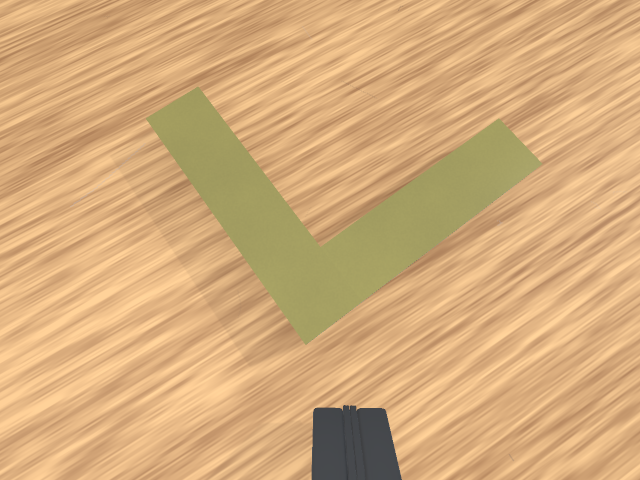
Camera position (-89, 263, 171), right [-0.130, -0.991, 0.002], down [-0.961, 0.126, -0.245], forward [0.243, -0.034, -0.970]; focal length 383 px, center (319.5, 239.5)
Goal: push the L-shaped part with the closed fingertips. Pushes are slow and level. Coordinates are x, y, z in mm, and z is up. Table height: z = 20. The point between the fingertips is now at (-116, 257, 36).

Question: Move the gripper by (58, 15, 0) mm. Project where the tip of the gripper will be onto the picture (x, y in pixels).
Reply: (283, 252)

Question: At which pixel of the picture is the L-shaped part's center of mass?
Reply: (330, 213)

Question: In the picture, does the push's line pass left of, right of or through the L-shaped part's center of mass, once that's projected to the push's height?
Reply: Left of it

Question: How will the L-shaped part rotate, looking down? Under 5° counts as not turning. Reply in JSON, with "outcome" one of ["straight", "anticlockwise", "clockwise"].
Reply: {"outcome": "clockwise"}

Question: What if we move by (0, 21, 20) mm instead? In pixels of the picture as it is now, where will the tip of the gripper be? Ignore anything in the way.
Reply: (280, 443)
